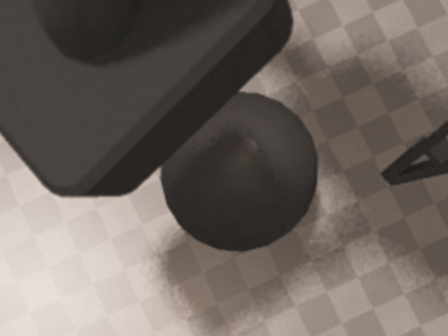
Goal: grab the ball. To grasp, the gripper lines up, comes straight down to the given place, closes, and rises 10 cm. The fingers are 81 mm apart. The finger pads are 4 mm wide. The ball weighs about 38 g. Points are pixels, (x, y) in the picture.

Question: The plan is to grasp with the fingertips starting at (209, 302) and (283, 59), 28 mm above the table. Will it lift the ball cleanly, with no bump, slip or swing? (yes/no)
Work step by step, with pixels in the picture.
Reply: Way in: clear.
The fingers overlap it by 22 mm from their tips.
Width at the pads: 48 mm
Once gripped, the pads press on it about 10° from head-on.
Weight: about 38 g
Center of mass: (238, 173), 3 mm horizontally from the middle of where it's gripped
The pads can hold that.
Answer: yes
